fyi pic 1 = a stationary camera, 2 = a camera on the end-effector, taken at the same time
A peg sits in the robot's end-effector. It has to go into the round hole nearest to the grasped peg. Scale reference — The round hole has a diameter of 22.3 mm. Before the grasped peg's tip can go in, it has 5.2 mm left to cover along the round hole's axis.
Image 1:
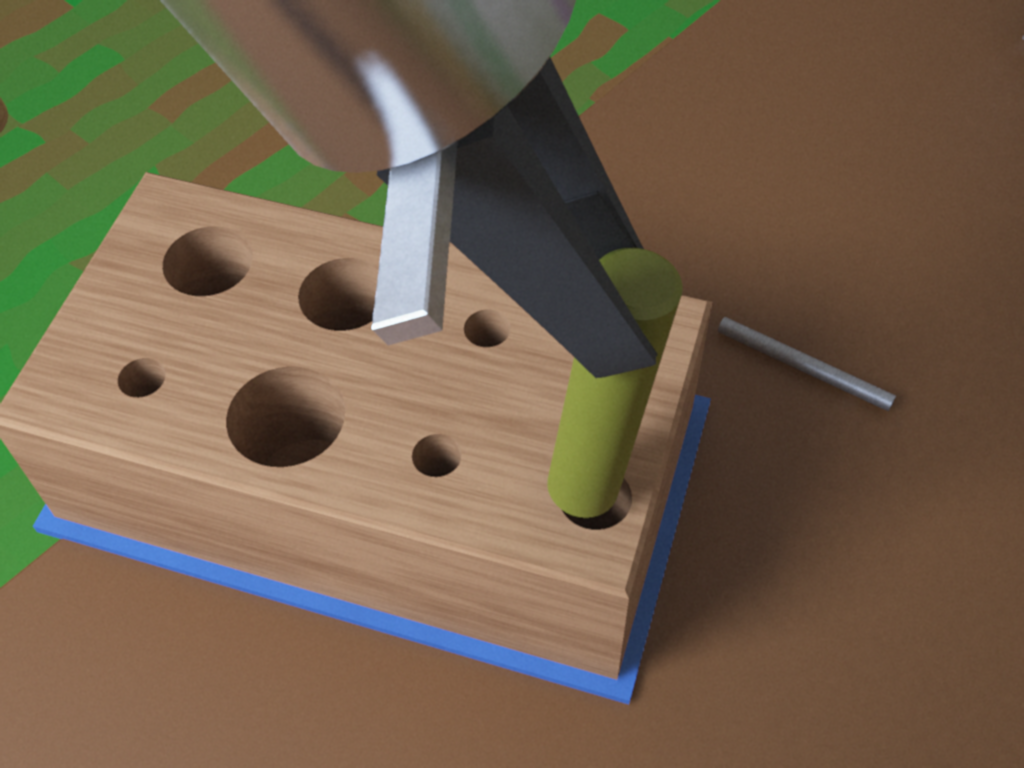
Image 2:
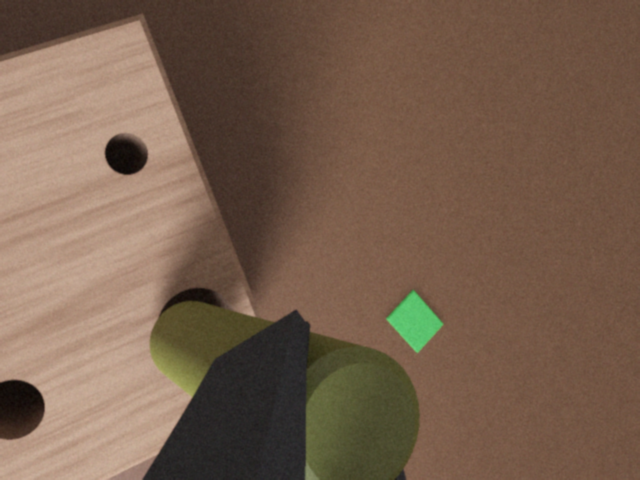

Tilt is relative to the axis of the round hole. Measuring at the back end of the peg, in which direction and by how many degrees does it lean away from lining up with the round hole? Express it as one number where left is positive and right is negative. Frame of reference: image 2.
-4°
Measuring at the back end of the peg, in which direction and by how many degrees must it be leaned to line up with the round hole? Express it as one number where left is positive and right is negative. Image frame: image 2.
+4°
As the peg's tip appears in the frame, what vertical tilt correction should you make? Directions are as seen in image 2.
Tip tilted up
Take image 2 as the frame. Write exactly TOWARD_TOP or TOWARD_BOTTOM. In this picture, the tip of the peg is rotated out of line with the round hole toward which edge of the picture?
TOWARD_BOTTOM
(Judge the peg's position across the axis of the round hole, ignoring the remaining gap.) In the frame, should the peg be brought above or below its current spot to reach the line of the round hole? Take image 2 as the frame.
Above
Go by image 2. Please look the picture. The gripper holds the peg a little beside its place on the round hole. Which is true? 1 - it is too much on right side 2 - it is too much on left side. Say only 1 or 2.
2
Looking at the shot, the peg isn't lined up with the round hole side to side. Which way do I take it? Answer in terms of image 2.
Right
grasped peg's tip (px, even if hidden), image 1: (582, 488)
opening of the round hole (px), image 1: (595, 497)
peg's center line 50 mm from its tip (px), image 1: (606, 397)
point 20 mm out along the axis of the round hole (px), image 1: (597, 463)
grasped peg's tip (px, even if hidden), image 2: (188, 340)
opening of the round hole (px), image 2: (197, 327)
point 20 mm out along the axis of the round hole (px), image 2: (211, 341)
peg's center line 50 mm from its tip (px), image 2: (246, 369)
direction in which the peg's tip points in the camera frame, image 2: [-0.40, 0.01, 0.91]
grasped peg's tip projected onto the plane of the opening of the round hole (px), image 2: (185, 337)
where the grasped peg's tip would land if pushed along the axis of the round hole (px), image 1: (581, 496)
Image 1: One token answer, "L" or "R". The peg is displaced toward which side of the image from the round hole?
L
